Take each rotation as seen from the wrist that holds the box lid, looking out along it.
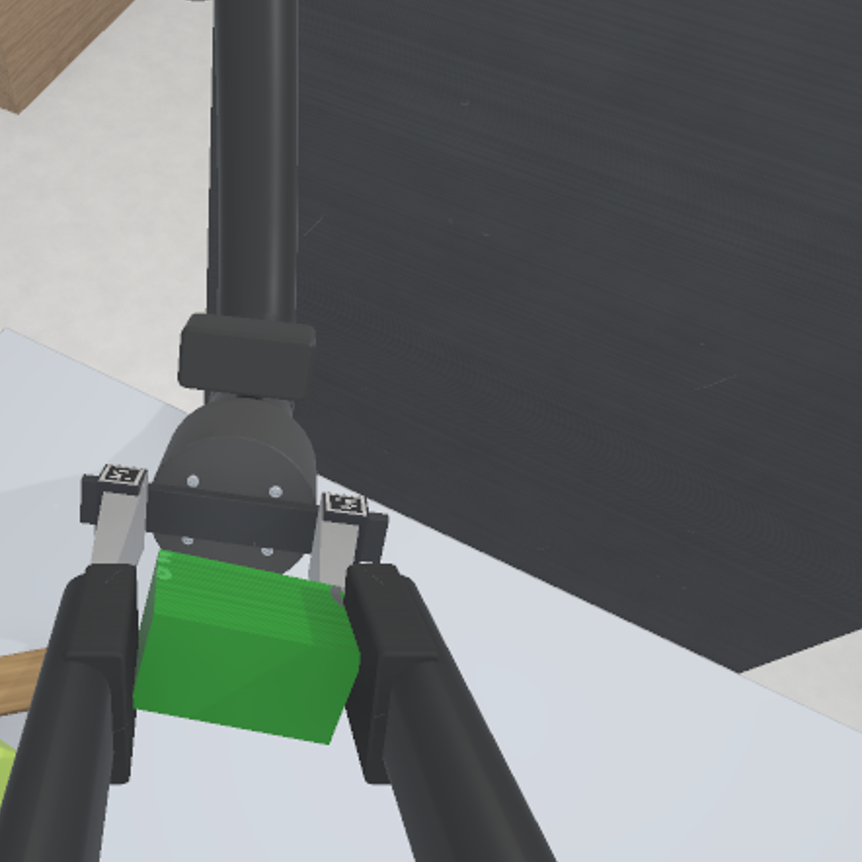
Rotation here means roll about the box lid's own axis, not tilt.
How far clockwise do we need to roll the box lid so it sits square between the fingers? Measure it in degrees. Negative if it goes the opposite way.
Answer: -13

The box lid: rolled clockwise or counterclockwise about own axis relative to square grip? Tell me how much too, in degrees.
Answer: Clockwise, 13°
